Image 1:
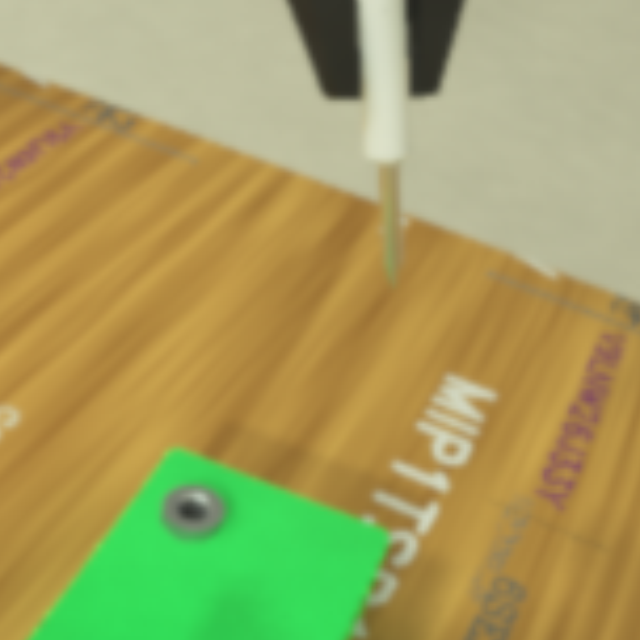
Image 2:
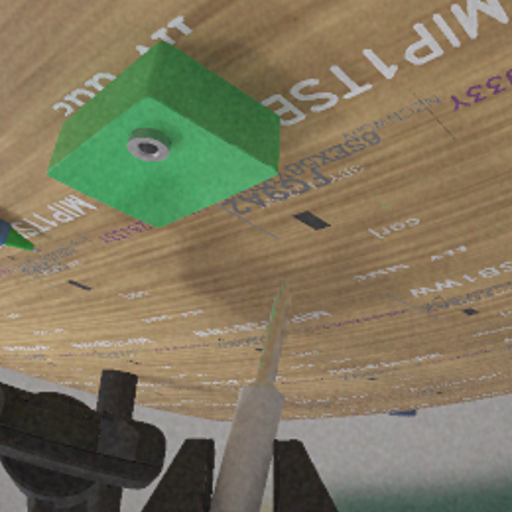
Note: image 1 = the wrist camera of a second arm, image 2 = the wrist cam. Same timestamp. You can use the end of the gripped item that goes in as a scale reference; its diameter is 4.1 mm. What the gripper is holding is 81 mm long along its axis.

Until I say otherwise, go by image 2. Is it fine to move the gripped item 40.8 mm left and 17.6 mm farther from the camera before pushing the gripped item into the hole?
No. Swing the gripped item's rear end 10° right and 11° farther from the camera, pivoting on its tip. Then make that move, and push it straight in.
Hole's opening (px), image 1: (193, 507)
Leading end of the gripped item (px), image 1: (393, 285)
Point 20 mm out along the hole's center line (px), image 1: (204, 441)
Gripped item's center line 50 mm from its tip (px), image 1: (382, 51)
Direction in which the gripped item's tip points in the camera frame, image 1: [0.14, 0.92, 0.37]
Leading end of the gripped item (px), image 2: (287, 280)
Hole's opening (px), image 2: (147, 150)
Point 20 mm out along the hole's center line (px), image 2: (135, 208)
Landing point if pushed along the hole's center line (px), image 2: (292, 134)
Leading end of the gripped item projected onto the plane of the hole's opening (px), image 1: (353, 432)
